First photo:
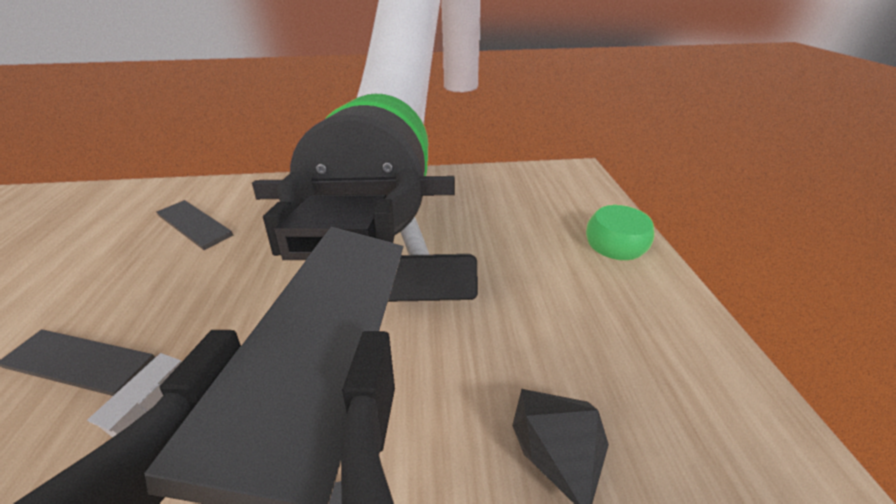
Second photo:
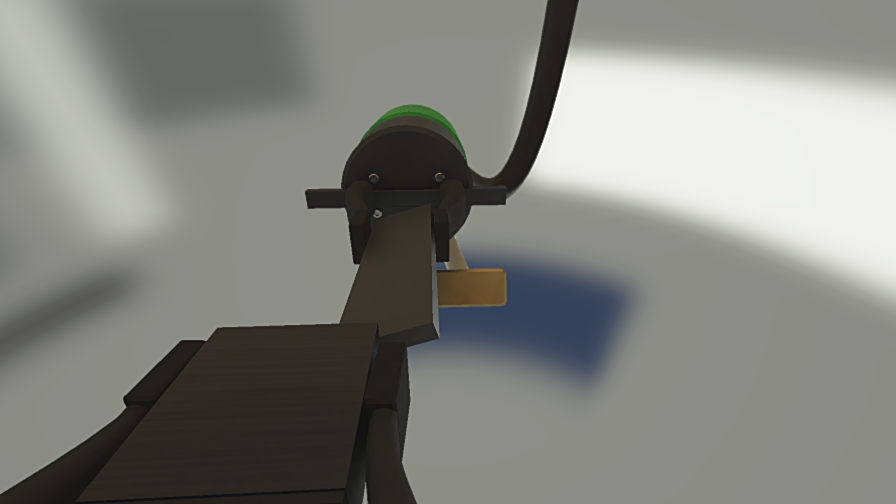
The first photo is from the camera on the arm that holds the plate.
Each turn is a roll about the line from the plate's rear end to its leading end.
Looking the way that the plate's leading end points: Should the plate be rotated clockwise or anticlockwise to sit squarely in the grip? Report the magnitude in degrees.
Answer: Anticlockwise, 17°

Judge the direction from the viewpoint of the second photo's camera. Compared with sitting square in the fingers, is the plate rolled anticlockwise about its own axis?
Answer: Yes

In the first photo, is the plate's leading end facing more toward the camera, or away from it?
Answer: Away

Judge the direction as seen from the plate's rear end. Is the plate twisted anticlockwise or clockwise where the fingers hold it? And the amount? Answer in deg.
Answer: Clockwise, 17°
